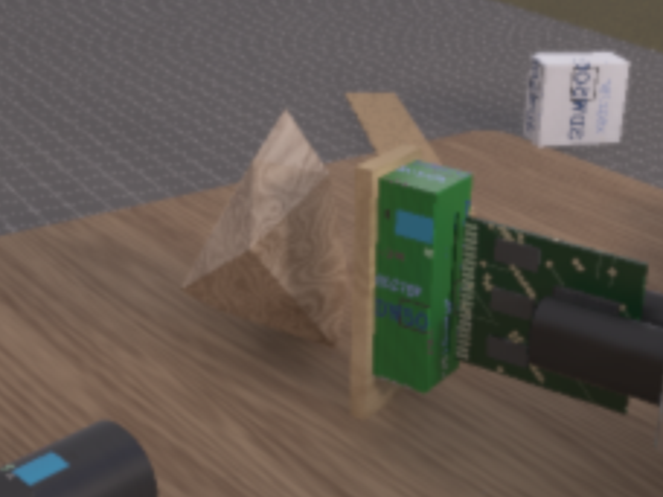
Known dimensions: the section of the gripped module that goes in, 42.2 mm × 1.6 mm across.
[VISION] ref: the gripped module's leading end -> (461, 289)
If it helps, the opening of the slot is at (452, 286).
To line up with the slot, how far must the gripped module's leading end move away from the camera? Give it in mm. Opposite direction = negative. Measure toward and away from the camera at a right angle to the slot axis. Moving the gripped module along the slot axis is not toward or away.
0.0

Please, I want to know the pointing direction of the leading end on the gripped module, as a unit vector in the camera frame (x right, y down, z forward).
[-0.86, -0.27, 0.43]

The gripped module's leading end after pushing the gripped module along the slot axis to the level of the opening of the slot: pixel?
(452, 286)

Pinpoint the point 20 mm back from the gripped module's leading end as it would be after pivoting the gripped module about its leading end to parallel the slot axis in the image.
(527, 309)

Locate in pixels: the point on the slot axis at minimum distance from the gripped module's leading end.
(461, 289)
